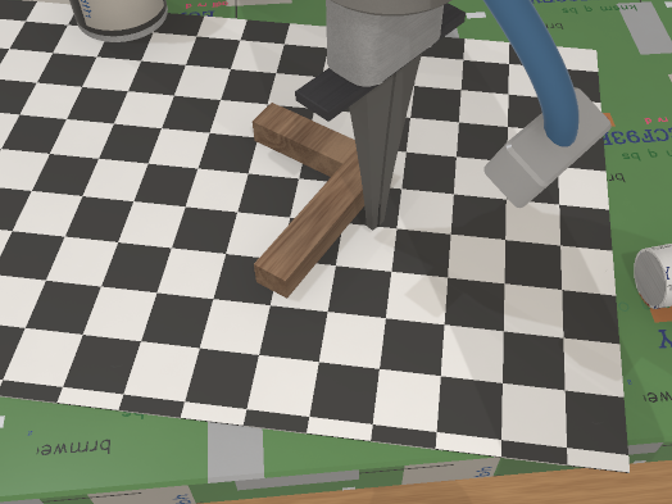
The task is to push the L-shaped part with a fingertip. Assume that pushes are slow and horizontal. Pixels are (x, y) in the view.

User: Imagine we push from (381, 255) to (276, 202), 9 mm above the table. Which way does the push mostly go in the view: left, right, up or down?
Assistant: left

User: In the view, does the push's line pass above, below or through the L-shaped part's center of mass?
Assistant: Below it

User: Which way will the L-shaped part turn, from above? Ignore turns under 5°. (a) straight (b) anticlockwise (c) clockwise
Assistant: c
